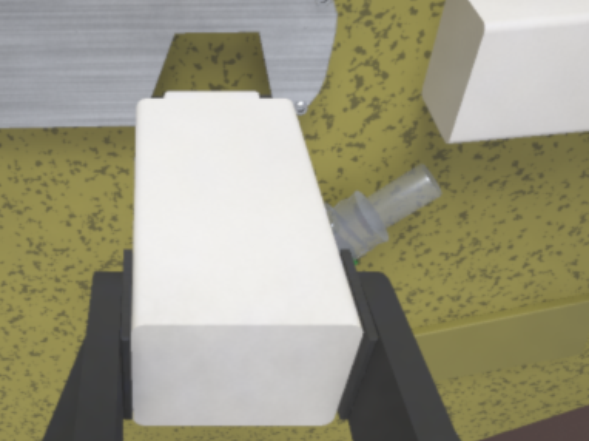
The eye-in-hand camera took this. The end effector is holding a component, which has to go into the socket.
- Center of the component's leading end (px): (208, 127)
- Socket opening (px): (214, 67)
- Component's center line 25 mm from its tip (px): (216, 187)
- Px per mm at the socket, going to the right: 3.8
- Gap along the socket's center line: 27.2 mm
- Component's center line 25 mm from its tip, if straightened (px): (218, 195)
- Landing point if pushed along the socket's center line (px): (199, 66)
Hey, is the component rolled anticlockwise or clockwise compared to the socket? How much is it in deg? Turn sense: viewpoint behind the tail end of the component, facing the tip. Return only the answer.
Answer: 0°
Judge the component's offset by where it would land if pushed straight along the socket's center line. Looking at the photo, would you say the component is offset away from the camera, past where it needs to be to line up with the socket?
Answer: No
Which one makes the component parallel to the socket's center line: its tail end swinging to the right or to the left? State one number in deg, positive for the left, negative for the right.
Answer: -1
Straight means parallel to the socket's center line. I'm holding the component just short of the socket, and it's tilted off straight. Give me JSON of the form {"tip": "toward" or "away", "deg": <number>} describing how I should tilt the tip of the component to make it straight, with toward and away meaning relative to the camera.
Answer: {"tip": "toward", "deg": 5}
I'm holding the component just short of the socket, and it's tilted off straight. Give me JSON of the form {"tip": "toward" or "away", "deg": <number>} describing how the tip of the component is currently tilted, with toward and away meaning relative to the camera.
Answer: {"tip": "away", "deg": 5}
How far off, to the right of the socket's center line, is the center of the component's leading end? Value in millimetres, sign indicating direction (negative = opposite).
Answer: -3.7
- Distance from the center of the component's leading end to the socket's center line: 4.0 mm
